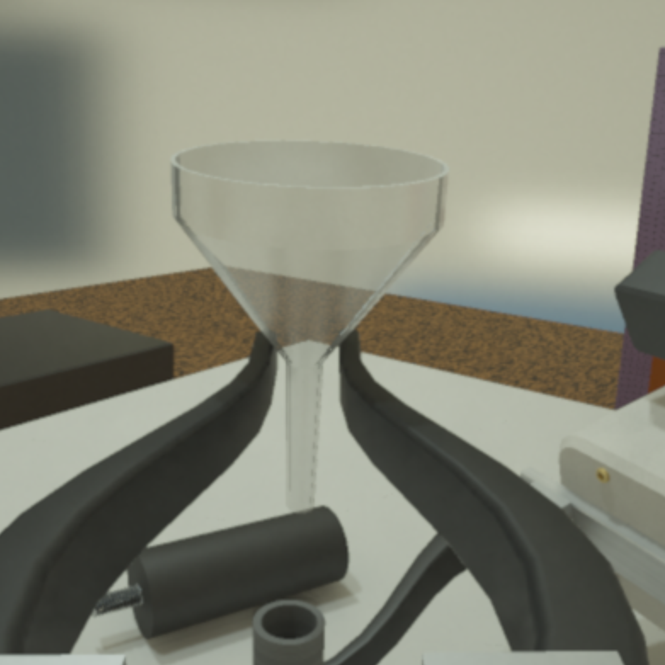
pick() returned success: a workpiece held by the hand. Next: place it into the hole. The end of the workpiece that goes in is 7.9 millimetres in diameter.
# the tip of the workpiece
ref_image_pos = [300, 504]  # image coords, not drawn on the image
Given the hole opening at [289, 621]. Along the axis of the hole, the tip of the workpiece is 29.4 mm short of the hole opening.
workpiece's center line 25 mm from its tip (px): [303, 403]
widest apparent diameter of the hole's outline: 57 px
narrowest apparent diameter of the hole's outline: 35 px
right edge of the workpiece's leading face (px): [314, 504]
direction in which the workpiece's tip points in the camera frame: [-0.04, 0.93, 0.36]
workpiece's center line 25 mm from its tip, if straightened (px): [303, 397]
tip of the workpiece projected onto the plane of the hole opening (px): [297, 621]
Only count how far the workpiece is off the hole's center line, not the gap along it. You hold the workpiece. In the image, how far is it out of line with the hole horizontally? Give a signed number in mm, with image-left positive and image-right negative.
-1.8 mm
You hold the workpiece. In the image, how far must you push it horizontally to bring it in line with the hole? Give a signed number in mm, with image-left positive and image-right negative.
+1.8 mm
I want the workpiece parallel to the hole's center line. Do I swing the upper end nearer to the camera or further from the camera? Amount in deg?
8° further
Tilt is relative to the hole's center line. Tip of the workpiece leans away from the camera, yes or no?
Yes
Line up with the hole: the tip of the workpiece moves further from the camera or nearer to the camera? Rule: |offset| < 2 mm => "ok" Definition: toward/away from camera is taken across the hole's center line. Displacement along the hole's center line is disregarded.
ok
